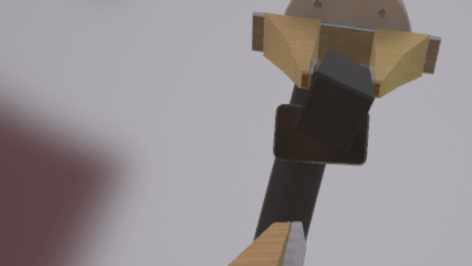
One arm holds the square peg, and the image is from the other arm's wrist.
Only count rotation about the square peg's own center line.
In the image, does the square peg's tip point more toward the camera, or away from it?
Toward

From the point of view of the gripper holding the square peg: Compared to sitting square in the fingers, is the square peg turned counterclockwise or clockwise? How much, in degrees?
18° counterclockwise

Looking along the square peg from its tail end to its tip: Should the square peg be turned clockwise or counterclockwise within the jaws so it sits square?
Clockwise

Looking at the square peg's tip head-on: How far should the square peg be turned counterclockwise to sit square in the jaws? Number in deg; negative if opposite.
+18
